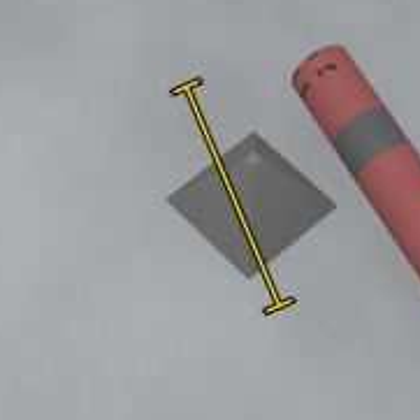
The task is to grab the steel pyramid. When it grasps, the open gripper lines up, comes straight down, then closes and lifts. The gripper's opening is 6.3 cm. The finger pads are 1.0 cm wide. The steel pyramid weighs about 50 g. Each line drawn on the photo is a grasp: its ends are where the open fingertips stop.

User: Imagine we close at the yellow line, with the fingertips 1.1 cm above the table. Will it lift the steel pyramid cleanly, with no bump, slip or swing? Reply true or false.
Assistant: false
